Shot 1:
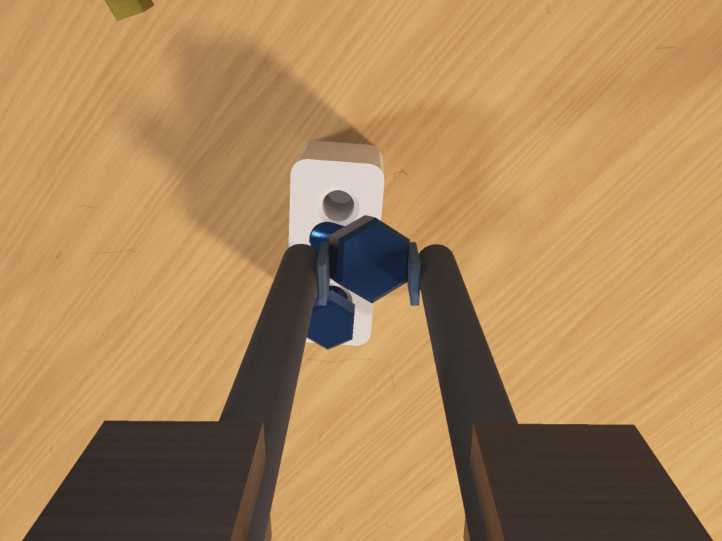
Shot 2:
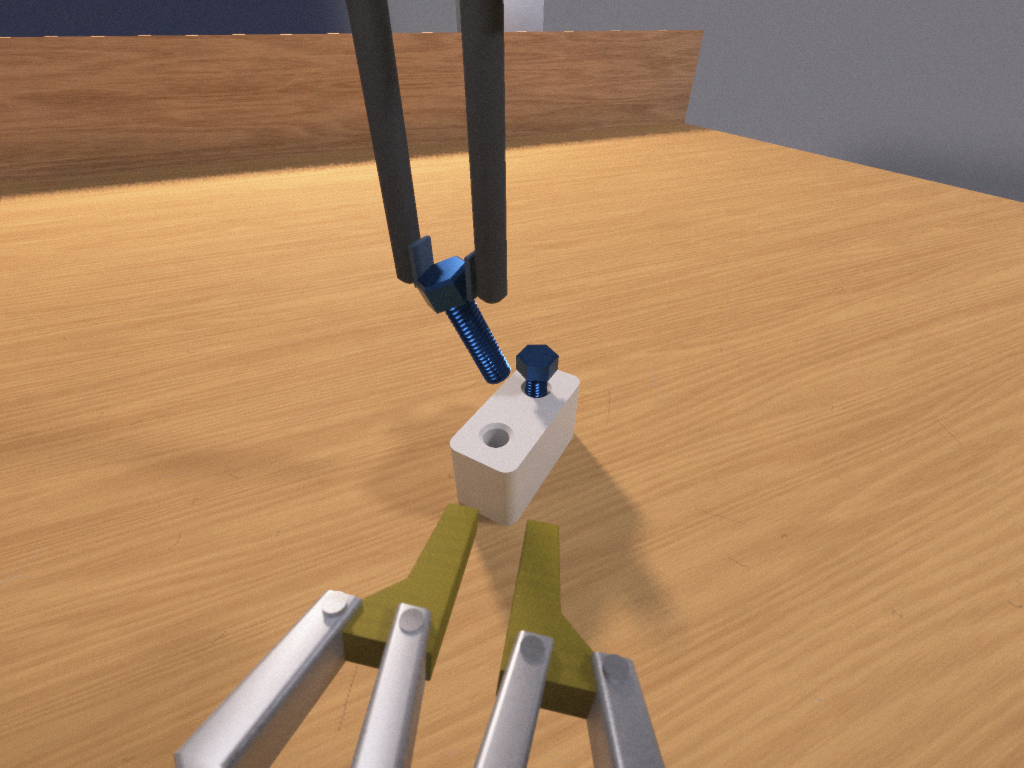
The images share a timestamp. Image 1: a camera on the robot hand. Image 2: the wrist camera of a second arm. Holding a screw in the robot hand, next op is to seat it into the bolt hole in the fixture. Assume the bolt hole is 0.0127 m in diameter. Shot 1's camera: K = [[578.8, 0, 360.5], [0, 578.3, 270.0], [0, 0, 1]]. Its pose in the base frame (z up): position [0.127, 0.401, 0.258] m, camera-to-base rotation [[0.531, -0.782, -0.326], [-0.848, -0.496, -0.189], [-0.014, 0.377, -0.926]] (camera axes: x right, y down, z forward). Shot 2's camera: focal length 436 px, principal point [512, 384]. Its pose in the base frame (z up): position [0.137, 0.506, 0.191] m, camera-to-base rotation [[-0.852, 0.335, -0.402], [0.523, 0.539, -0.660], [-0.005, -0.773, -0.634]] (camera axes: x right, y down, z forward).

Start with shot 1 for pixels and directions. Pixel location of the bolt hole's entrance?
[337, 207]

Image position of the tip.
[326, 238]

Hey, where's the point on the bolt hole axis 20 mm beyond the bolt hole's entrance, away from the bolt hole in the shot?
[335, 222]

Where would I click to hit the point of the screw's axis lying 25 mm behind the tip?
[346, 248]

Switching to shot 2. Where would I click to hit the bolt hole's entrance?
[496, 435]

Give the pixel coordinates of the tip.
[498, 374]

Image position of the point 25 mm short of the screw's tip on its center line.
[472, 329]

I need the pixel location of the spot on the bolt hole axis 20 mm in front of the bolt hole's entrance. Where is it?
[494, 403]

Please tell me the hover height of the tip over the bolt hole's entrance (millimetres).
36.9 mm

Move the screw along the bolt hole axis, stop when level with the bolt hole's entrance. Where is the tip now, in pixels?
[500, 436]

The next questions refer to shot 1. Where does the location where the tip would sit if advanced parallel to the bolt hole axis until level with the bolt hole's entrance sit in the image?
[332, 207]

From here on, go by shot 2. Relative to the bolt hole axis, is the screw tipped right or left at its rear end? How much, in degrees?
Left, 22°

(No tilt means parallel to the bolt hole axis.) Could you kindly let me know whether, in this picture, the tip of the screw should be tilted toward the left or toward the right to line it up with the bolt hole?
The tip should be tilted toward the left.

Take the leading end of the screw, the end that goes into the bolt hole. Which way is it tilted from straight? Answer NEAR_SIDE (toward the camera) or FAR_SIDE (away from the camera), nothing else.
FAR_SIDE

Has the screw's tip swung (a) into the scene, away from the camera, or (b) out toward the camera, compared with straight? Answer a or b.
a

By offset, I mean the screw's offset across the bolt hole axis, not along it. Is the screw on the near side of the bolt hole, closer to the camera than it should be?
Yes

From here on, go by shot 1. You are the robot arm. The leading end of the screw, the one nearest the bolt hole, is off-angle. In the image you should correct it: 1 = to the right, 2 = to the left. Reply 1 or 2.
1
